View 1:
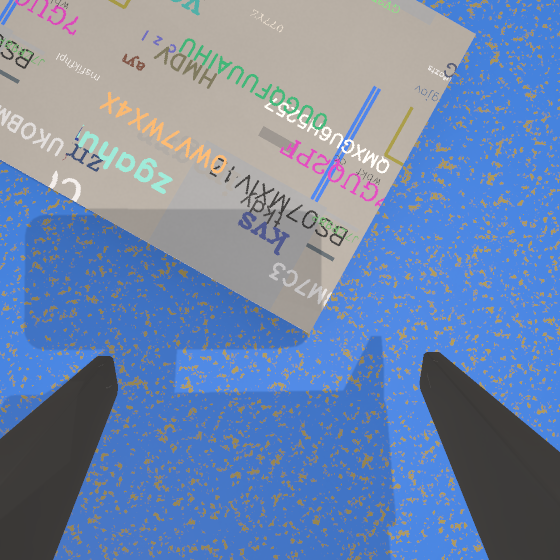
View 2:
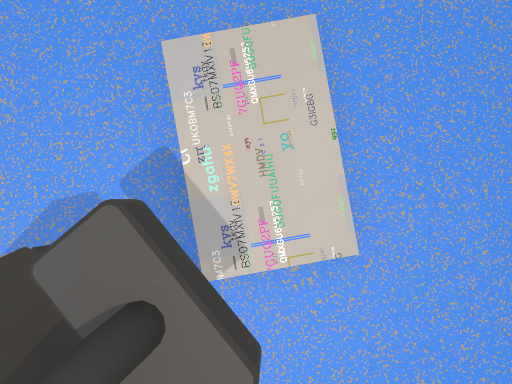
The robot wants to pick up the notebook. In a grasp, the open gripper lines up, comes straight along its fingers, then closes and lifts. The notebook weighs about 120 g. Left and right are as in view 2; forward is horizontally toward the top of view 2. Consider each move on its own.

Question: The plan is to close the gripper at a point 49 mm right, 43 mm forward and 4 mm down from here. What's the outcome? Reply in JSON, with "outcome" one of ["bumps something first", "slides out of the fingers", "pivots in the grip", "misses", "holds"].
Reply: {"outcome": "misses"}

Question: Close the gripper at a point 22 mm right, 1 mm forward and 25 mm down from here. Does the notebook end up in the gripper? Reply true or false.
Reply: false

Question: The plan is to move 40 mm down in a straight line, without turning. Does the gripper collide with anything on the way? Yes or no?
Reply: Yes

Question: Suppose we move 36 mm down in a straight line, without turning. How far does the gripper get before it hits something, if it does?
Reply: About 27 mm
